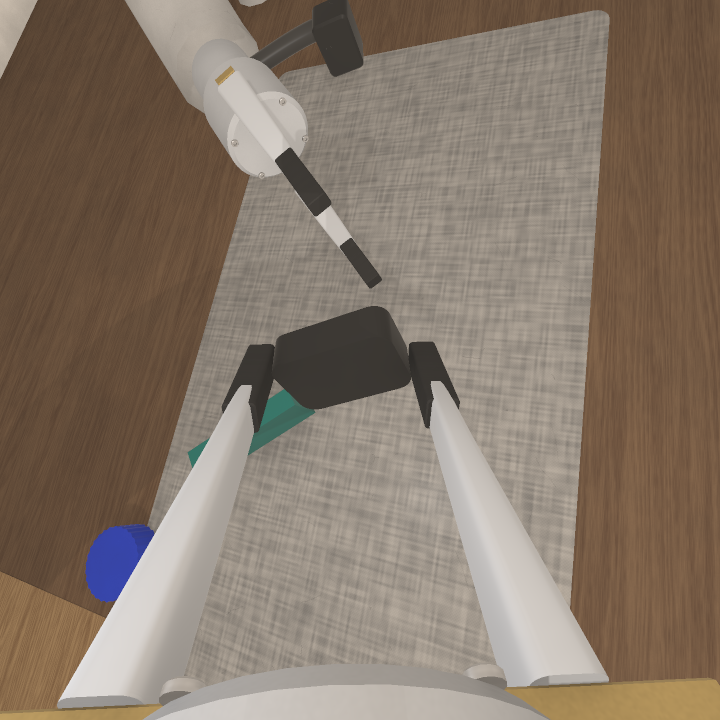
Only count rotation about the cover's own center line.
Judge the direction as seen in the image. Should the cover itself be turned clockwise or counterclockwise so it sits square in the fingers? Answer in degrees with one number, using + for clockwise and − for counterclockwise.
24

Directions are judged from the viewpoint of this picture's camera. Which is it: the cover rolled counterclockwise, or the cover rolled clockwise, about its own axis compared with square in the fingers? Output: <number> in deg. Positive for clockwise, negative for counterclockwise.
-24

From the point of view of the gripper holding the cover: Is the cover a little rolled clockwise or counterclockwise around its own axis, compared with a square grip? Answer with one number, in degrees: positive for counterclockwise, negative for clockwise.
24
